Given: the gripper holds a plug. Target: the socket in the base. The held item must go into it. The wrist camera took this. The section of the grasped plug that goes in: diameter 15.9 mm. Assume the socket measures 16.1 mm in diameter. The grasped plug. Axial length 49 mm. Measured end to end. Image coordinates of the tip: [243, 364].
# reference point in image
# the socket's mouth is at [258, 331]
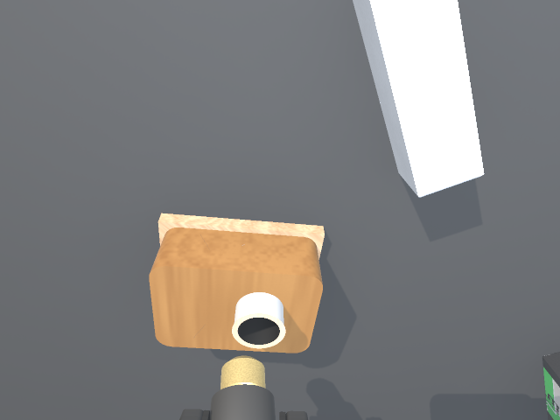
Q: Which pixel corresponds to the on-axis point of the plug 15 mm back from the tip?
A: [242, 404]
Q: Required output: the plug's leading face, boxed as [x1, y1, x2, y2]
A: [228, 355, 258, 372]
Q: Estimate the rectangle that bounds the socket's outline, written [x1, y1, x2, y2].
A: [237, 317, 279, 344]
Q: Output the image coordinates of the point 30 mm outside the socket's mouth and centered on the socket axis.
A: [256, 409]
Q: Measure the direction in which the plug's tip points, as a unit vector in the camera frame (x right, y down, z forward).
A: [-0.07, -0.58, 0.81]
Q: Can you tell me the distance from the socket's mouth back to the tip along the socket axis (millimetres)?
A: 8.6 mm
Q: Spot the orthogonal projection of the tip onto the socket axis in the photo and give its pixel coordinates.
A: [258, 350]
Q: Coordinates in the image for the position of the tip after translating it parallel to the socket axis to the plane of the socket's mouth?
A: [244, 345]
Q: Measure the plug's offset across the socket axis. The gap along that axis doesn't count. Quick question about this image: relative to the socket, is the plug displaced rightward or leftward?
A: It's displaced leftward.
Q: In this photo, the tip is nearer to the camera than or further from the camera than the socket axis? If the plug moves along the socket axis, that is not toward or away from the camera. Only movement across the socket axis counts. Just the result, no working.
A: further
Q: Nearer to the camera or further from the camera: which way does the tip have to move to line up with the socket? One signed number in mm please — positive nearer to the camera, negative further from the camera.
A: 8.4
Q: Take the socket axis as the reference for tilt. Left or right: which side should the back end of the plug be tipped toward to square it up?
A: Left
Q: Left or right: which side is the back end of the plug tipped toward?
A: Right
